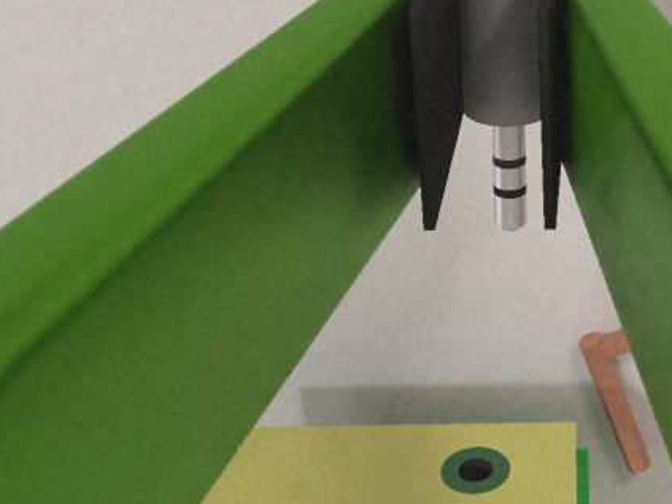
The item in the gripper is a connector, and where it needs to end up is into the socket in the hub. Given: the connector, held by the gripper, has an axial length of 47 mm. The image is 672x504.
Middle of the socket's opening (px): [475, 470]
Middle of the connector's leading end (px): [510, 225]
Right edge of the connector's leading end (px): [522, 224]
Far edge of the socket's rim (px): [475, 458]
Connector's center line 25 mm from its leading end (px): [506, 7]
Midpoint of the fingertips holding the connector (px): [509, 4]
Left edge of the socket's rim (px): [457, 471]
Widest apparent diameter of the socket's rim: 35 px
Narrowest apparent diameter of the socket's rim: 23 px
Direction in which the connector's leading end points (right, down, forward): [0.00, 0.94, 0.35]
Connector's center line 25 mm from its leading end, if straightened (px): [503, 7]
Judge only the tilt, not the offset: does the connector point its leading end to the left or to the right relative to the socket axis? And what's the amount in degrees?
Left, 1°
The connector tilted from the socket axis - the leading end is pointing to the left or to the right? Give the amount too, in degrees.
Left, 1°
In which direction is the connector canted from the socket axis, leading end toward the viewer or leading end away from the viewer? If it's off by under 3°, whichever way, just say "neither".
neither
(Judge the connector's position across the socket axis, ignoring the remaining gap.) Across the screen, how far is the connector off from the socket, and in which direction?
5.1 mm to the right
